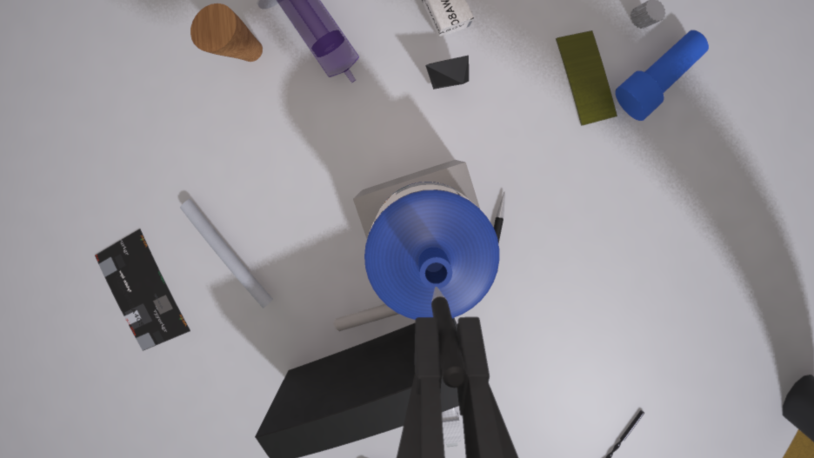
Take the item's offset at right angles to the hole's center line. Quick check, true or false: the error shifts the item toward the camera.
False

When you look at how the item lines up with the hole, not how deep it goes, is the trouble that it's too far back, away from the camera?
Yes

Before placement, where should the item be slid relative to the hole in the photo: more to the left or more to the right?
It should be slid more to the right.

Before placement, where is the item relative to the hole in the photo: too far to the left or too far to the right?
It's too far to the left.
